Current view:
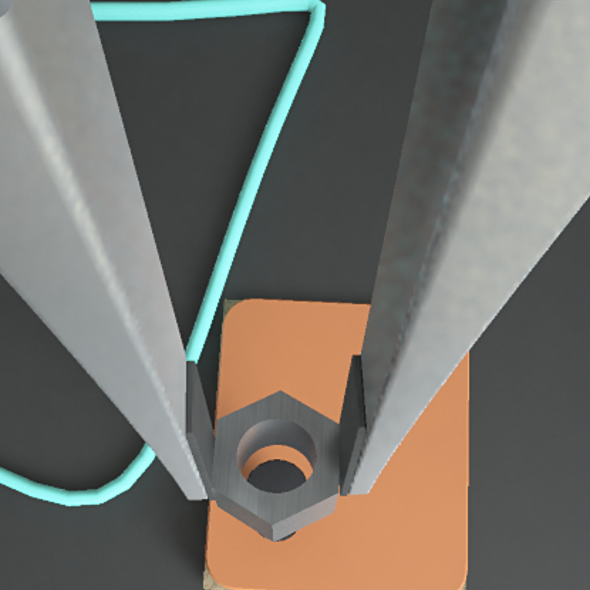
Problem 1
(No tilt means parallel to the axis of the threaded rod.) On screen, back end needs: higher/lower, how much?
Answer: Lower, 9°
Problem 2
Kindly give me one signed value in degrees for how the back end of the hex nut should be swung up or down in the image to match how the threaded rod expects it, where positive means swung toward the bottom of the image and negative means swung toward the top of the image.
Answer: +9°
